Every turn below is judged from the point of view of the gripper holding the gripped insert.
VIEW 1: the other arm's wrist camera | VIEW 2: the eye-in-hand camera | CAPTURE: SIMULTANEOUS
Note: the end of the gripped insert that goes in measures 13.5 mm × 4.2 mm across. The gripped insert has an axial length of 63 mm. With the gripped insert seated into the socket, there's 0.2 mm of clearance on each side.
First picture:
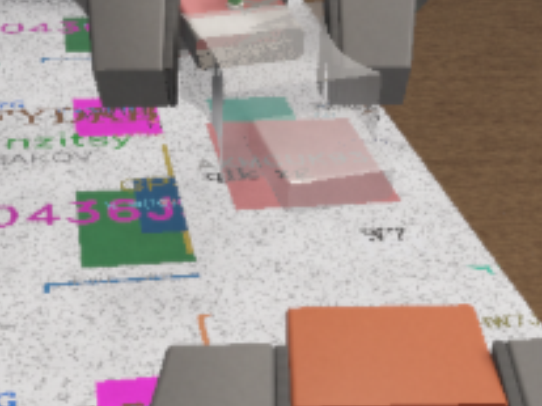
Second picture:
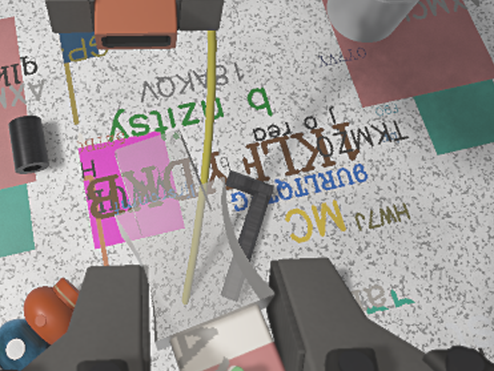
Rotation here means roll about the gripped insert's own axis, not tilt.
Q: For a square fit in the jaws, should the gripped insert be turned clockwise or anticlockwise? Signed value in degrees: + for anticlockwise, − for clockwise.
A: -3
